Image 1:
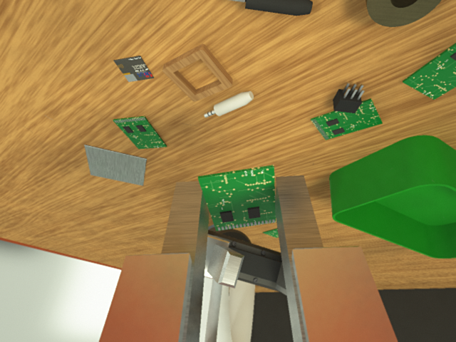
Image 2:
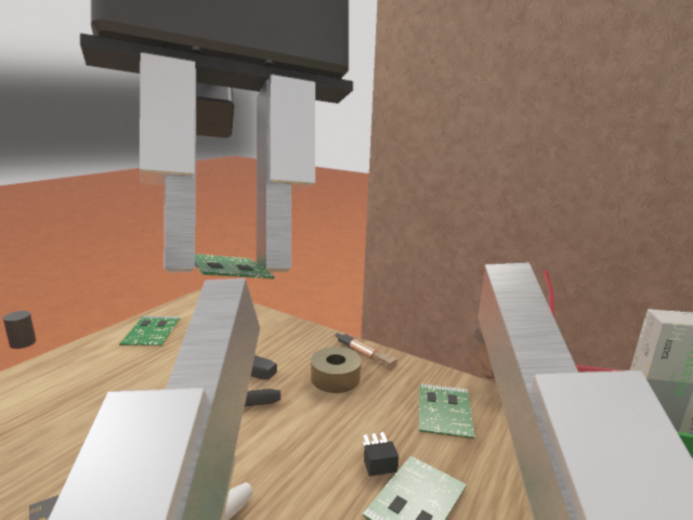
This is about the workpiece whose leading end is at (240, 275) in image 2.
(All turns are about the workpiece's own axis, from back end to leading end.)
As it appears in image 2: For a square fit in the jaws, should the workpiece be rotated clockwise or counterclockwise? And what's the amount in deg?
5 degrees counterclockwise
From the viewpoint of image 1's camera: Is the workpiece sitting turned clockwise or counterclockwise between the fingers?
counterclockwise
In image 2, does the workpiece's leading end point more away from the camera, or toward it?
toward
